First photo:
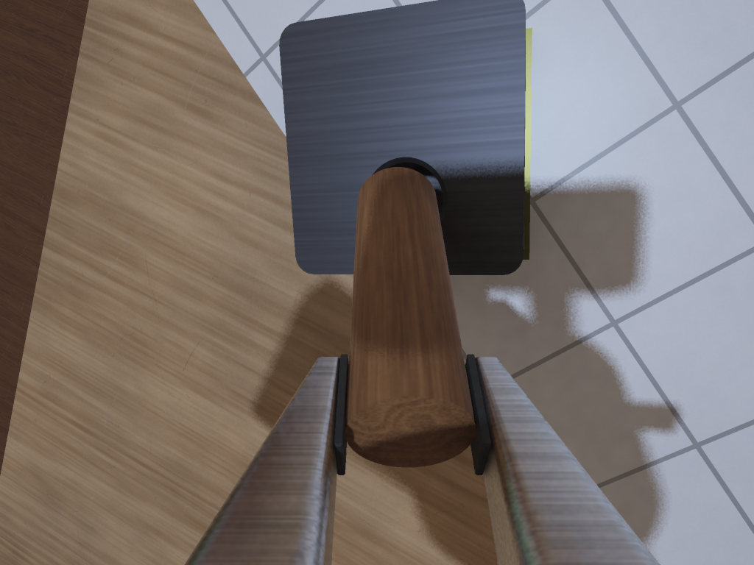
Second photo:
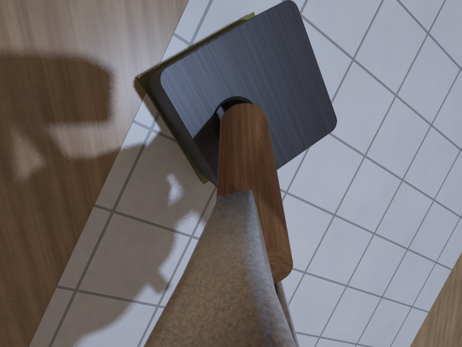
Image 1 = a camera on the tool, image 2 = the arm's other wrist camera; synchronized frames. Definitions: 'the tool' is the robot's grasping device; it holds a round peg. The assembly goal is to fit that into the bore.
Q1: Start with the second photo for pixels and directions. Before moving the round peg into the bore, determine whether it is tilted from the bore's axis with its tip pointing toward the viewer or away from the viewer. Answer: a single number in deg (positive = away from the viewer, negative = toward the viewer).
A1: 15

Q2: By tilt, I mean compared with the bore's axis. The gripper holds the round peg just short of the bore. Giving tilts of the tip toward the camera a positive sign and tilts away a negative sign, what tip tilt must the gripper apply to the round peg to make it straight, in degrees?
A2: +15°

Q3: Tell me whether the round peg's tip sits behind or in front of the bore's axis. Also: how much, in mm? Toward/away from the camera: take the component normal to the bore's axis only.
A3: 0 mm

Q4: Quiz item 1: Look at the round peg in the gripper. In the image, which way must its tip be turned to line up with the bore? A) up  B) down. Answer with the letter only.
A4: B

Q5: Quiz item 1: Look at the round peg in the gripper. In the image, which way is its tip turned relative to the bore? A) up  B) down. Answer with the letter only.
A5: A
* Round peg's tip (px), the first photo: (397, 202)
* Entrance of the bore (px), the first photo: (404, 200)
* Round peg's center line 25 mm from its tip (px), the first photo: (400, 263)
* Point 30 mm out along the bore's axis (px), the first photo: (372, 205)
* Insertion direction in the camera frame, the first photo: [0.28, -0.19, 0.94]
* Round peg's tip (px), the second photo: (244, 125)
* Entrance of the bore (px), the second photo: (236, 123)
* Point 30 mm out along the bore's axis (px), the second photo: (269, 130)
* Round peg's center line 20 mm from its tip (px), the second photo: (246, 153)
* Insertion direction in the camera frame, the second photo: [-0.37, -0.24, 0.90]
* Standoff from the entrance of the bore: 9 mm
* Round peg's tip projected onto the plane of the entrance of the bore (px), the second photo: (236, 123)
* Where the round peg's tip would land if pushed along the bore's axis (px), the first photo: (404, 201)
